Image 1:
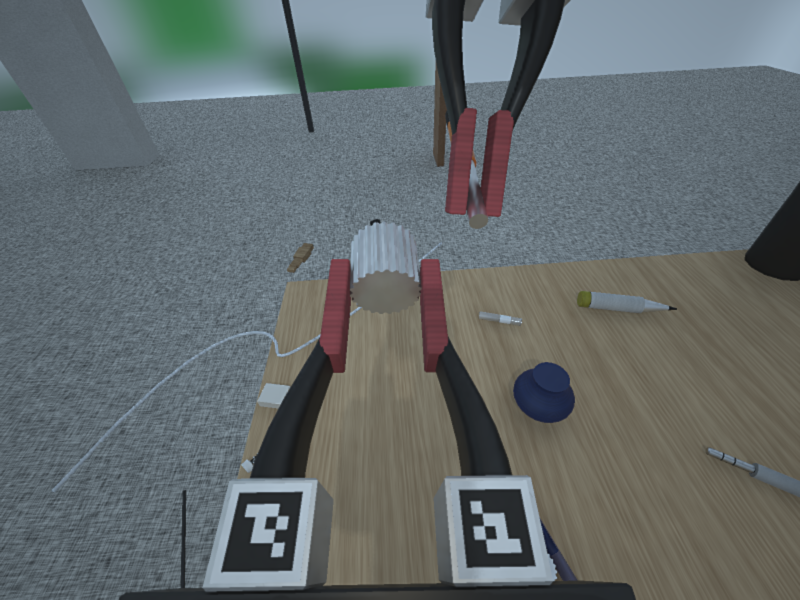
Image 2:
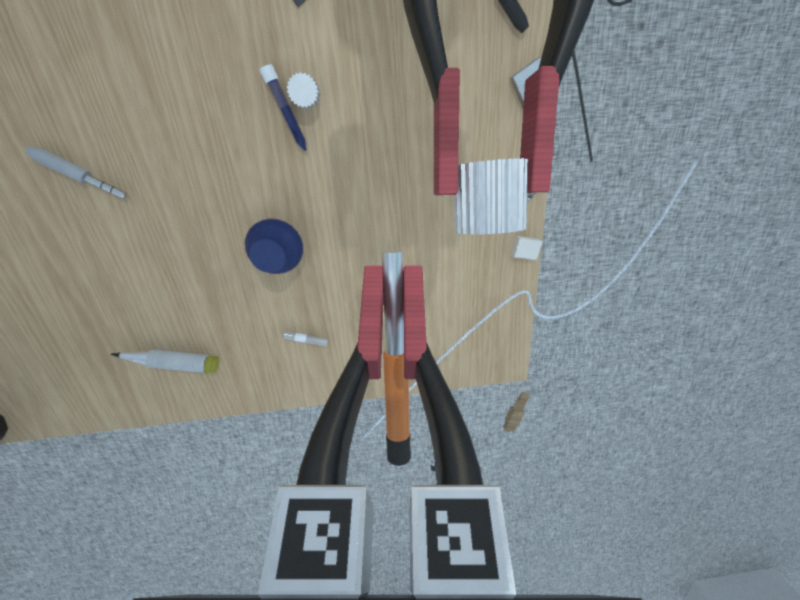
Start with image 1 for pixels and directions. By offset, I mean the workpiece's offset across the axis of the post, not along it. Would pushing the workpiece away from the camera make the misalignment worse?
Yes

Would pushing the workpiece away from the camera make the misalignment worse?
Yes

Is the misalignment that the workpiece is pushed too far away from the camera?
Yes

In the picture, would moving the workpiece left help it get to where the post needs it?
No

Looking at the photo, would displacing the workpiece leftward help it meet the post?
No

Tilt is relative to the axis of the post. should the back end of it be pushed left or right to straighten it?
left

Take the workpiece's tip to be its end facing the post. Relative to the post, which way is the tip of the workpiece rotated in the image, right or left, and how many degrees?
Left, 3 degrees
